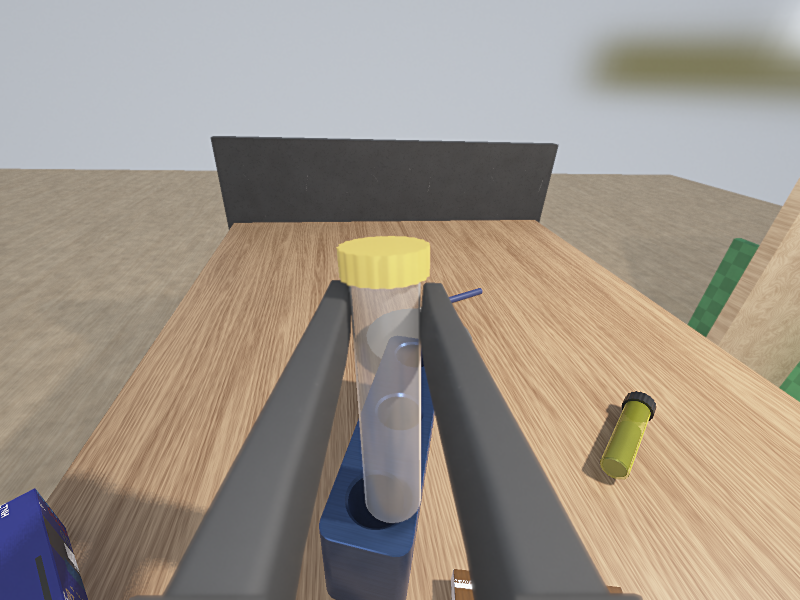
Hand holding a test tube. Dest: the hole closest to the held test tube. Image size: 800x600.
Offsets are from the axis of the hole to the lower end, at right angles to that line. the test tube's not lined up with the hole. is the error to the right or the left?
to the right
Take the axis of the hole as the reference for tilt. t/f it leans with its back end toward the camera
false
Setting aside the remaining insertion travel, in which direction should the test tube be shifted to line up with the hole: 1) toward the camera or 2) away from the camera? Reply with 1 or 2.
2
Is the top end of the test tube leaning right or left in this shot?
Left.
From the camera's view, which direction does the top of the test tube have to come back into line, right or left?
Right
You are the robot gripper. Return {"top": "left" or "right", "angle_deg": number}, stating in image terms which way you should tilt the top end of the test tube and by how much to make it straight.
{"top": "right", "angle_deg": 4}
